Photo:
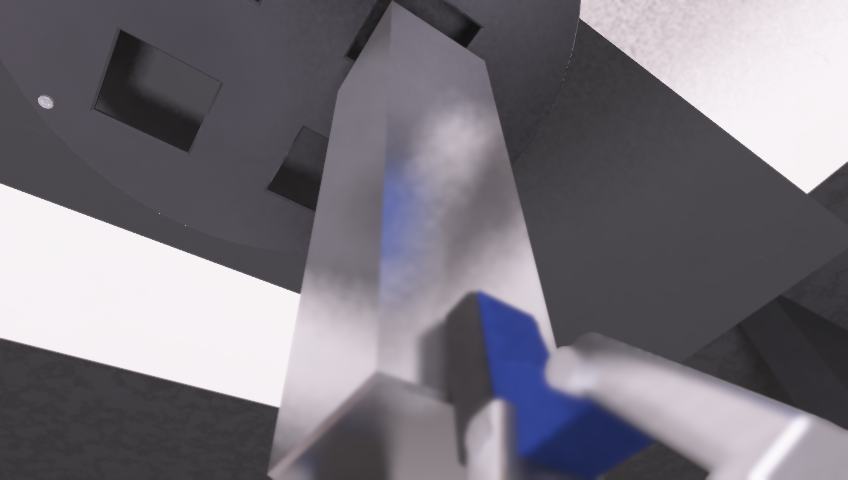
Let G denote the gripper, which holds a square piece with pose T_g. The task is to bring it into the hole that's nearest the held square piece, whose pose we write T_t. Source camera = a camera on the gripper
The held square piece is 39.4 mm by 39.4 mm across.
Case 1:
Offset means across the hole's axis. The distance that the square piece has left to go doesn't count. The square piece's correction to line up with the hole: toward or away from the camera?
Toward
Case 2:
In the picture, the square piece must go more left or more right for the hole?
More right
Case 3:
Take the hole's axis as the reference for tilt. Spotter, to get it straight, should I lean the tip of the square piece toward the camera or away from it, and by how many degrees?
Away from the camera, 2.7°
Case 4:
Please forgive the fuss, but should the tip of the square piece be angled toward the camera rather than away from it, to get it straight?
No
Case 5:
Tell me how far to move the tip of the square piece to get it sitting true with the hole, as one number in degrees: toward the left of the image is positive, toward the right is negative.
2.9°
